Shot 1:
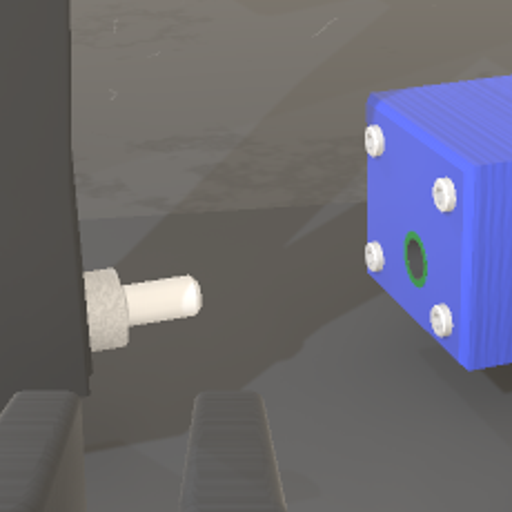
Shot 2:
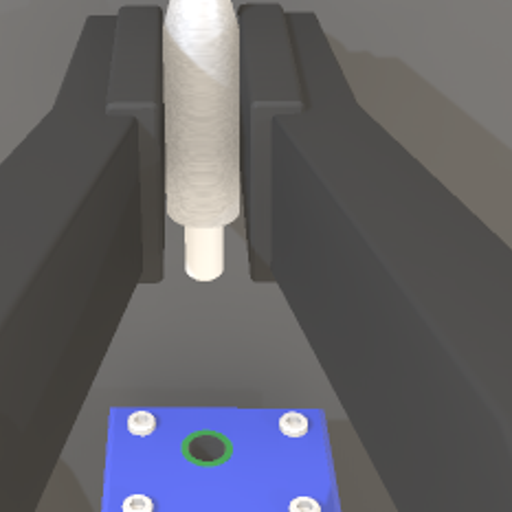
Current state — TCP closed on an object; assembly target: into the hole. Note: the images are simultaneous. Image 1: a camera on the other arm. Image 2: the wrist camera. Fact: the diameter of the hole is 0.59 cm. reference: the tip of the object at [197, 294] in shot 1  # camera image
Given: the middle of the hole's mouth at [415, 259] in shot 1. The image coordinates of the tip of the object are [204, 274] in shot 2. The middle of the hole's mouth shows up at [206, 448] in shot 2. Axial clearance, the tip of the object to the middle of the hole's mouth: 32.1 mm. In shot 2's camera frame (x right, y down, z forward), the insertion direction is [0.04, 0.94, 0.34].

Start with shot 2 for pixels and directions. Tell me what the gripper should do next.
It's lined up and straight, so slide it straight in.
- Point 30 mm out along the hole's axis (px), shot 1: [212, 292]
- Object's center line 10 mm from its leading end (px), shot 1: [125, 306]
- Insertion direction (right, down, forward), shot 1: [0.94, -0.17, 0.28]
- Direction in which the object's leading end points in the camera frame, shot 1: [0.94, -0.17, 0.28]
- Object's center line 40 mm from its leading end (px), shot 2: [200, 23]
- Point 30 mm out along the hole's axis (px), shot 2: [204, 285]
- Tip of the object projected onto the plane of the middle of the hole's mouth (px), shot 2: [206, 448]
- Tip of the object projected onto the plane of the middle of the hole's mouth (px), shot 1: [415, 258]
